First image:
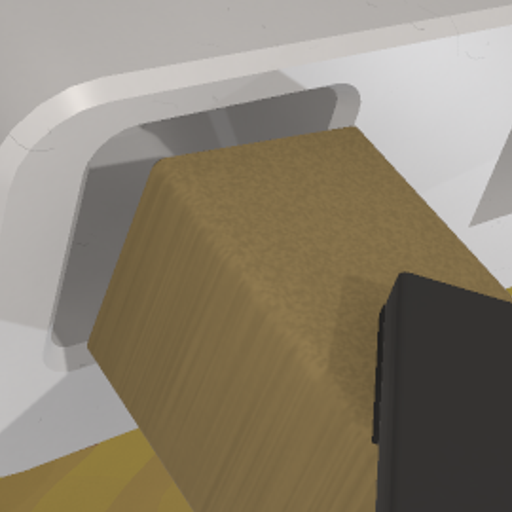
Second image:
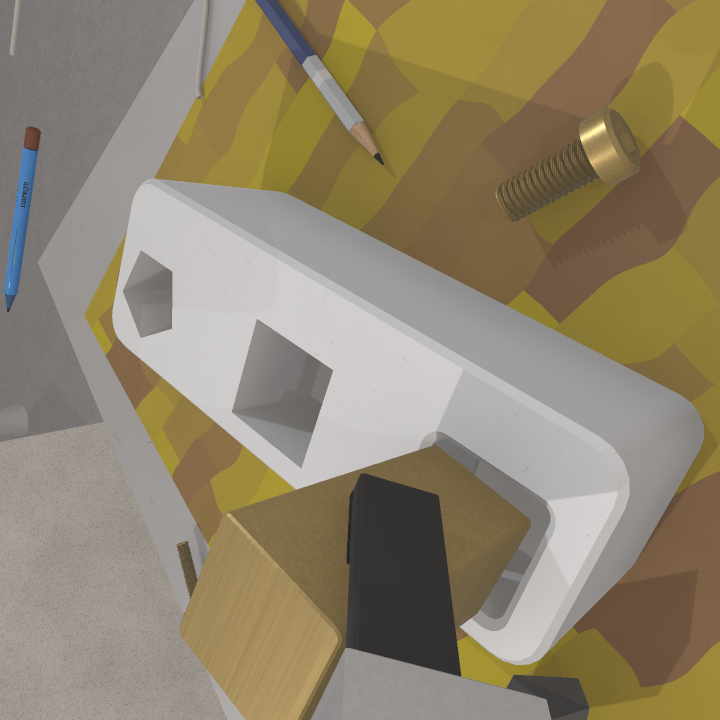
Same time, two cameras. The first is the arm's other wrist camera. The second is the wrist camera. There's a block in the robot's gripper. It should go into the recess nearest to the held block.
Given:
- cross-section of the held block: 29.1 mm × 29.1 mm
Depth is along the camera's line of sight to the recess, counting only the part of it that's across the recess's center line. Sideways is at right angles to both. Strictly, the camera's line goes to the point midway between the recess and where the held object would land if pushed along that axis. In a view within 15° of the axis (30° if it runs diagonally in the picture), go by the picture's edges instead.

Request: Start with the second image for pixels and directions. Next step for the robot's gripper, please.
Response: Twist the block 4° counterclockwise, as seen from its rear end. Then guide it straight in.
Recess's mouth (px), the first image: [206, 227]
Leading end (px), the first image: [223, 234]
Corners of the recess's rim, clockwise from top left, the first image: [106, 145], [353, 92], [284, 291], [54, 366]
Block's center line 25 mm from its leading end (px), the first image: [347, 392]
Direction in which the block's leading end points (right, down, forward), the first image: [-0.59, -0.60, 0.54]
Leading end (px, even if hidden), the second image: [454, 528]
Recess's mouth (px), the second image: [463, 529]
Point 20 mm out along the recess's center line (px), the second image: [414, 557]
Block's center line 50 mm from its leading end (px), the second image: [307, 604]
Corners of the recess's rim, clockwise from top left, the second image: [432, 434], [551, 514], [494, 628], [389, 542]
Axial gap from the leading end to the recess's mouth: 1.7 mm
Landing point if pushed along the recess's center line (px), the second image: [458, 526]
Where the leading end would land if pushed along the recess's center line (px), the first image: [216, 224]

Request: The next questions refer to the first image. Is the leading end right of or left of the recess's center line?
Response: Right

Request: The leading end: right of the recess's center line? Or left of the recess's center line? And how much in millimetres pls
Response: Right, 1.1 mm
